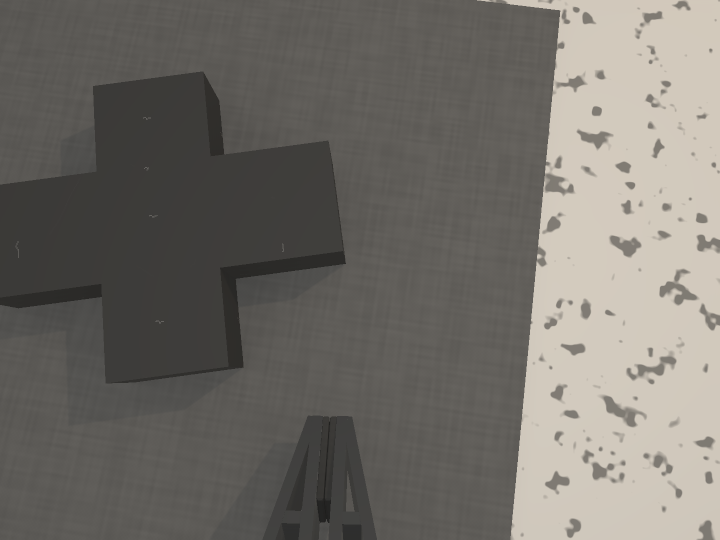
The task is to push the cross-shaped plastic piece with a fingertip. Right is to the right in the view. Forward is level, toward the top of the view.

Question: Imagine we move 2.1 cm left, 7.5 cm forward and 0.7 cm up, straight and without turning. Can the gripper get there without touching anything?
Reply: No

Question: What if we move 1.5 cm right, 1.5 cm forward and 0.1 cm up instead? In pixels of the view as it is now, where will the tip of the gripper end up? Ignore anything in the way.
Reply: [389, 370]

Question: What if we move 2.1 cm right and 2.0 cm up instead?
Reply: [421, 438]
